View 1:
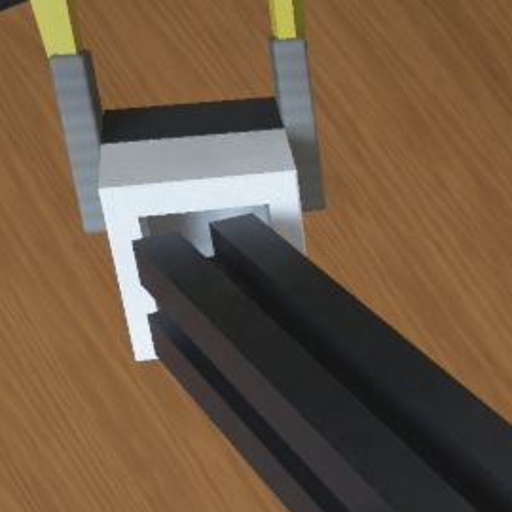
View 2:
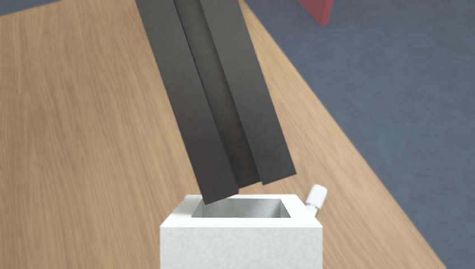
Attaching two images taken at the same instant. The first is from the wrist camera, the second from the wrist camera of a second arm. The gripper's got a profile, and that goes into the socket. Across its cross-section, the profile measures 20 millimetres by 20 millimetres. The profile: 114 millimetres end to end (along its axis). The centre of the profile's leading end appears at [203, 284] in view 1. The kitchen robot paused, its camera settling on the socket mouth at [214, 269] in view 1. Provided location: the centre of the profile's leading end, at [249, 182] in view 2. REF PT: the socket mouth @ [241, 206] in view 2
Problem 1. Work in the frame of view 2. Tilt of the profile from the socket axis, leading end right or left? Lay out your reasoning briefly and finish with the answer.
Leading end at [249, 182]
30 mm back along its center line: [208, 60]
If it were straight, that would be at [249, 54]
The difference has a component of 41.3 px left
At about 4.28 px/mm, that's 41.3 / 4.28 = 9.6 mm
Its back end leans asin(9.6 / 30) = 19° that way, so its leading end points right
Answer: Right
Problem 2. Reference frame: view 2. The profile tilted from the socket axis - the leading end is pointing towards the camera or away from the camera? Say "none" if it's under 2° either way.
none
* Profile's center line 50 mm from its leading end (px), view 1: [339, 417]
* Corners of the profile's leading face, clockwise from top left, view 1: [131, 240], [252, 212], [268, 323], [154, 354]
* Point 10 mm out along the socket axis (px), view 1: [217, 295]
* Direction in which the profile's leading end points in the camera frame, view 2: [0.32, 0.95, 0.01]
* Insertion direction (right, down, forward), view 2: [0.00, 1.00, 0.01]
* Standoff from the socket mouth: 5.8 mm
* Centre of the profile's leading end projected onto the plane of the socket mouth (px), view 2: [249, 207]
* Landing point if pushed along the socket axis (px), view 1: [201, 269]
